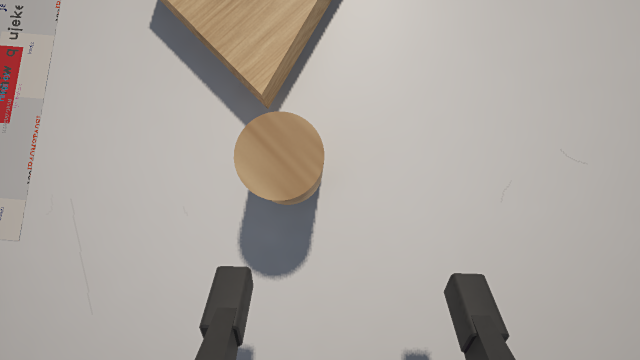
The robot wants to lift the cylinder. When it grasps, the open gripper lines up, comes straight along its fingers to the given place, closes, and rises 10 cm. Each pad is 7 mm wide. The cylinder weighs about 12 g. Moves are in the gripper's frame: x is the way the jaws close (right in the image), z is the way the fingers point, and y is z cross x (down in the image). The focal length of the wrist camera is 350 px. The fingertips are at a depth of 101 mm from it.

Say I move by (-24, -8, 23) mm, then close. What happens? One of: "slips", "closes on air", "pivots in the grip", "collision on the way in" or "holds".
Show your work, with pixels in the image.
Open fingertips: (186, 200) and (359, 206)
Their height above the table: 27 mm
Way in: clear.
The fingers overlap it by 3 mm from their tips.
They meet a corner or a slope.
That's too steep for friction to hold.
Answer: slips
